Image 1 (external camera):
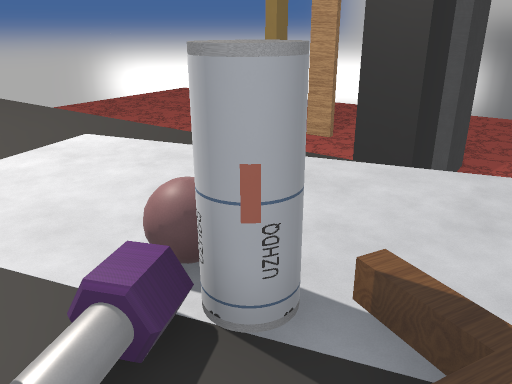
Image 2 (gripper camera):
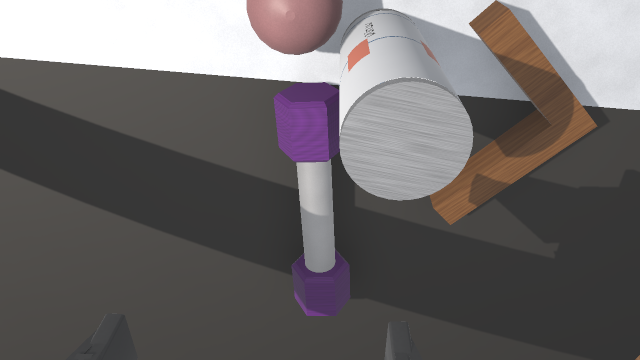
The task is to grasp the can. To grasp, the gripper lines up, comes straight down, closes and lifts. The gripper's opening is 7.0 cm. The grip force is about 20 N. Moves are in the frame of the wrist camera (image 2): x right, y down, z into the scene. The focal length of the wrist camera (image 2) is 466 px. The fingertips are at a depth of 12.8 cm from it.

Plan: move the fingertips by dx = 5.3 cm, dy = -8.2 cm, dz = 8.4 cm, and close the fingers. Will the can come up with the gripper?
Yes

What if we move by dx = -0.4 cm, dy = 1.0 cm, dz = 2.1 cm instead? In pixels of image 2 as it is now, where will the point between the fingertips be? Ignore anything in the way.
(255, 348)

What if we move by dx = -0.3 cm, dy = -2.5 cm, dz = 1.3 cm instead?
(254, 241)

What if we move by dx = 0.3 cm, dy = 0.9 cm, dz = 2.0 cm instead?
(275, 345)

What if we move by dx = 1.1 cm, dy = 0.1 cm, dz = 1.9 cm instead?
(299, 321)

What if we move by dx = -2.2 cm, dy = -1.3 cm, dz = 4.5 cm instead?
(214, 263)

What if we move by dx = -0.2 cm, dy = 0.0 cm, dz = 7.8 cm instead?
(277, 279)
